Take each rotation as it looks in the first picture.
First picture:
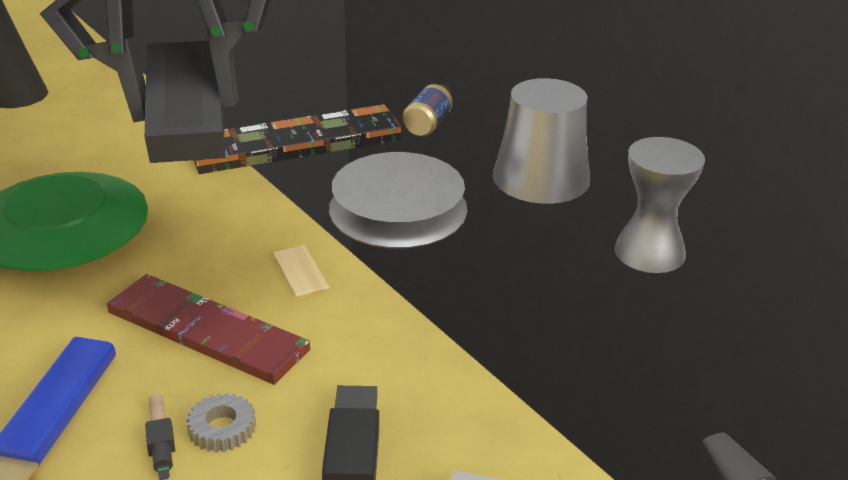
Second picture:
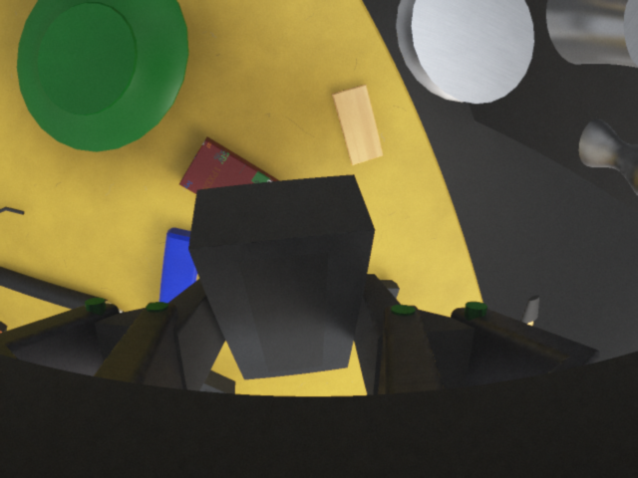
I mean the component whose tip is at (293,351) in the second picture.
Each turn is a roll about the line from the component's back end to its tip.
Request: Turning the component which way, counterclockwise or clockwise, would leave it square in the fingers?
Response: Counterclockwise
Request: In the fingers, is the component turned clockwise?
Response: Yes
